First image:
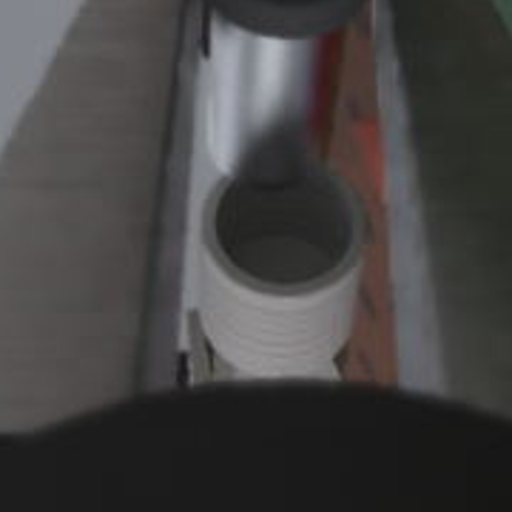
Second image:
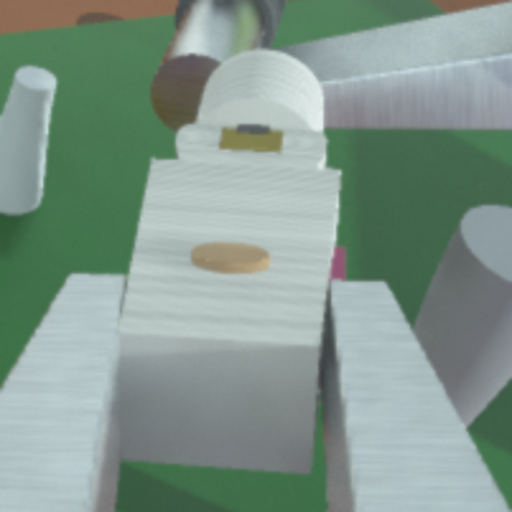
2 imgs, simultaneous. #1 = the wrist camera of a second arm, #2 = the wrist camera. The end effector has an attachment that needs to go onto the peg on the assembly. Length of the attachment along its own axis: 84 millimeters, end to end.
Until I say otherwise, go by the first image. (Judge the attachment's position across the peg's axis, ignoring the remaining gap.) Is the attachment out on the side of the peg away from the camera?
No

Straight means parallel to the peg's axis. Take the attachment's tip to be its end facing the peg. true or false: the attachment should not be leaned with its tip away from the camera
true

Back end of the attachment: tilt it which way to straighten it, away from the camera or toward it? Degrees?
Away from the camera, 3°

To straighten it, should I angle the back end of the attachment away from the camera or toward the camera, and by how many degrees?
Away from the camera, 3 degrees

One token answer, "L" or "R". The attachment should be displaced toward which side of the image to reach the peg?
L

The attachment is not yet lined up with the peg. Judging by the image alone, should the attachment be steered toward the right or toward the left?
Toward the left
